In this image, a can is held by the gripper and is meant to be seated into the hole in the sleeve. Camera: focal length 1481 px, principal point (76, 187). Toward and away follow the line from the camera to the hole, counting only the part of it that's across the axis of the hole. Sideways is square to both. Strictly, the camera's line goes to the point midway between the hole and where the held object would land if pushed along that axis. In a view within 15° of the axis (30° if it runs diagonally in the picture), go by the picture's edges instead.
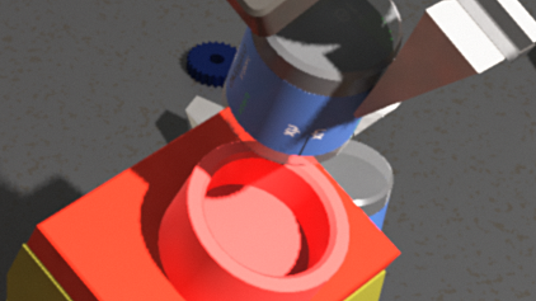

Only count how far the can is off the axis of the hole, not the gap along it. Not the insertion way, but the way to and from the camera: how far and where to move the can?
19.0 mm closer to the camera
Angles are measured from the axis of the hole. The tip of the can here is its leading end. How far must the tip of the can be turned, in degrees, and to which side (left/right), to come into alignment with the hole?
6.4 degrees, left
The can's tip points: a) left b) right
b
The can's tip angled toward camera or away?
away
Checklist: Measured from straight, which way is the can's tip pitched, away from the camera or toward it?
The tip is pitched 5.1° away from the camera.
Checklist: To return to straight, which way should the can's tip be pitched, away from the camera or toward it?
The tip should be pitched 5.1° toward the camera.
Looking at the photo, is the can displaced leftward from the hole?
Yes
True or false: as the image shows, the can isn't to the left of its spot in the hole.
False
